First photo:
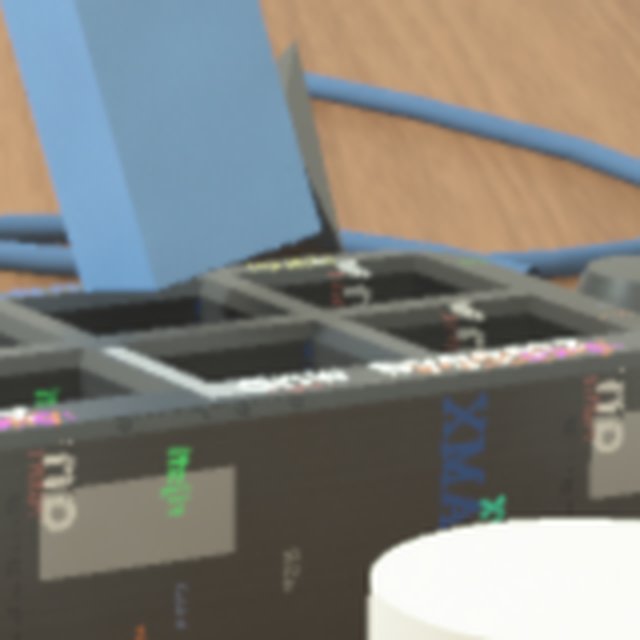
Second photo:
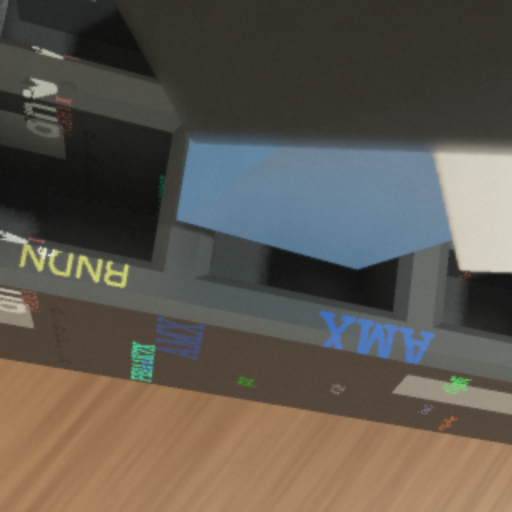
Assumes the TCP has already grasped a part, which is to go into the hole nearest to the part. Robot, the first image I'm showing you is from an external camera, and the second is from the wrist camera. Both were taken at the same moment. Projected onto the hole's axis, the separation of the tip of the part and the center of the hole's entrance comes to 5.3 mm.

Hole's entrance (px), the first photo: [151, 306]
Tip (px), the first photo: [202, 262]
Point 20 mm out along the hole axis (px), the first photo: [152, 137]
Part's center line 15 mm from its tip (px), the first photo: [167, 138]
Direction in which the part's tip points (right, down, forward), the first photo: [0.25, 0.91, 0.34]
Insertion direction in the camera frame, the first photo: [-0.04, 0.92, 0.40]
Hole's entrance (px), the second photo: [313, 225]
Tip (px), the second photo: [281, 178]
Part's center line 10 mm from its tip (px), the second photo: [307, 162]
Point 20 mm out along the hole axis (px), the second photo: [342, 155]
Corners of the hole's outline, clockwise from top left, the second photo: [229, 140], [409, 185], [396, 308], [209, 269]
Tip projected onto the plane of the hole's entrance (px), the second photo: [276, 196]
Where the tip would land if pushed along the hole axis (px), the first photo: [202, 306]
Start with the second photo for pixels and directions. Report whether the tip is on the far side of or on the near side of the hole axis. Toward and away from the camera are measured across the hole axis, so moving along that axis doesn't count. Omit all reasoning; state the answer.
Far side
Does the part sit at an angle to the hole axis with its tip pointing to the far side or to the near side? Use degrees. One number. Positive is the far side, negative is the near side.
10
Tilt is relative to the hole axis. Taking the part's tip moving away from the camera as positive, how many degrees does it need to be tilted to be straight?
-10°
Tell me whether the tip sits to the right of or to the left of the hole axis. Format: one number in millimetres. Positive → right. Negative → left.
-5.7
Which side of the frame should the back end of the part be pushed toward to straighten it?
Left
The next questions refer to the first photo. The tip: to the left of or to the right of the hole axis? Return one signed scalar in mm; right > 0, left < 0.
6.0
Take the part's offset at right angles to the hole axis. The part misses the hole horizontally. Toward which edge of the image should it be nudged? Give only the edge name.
left
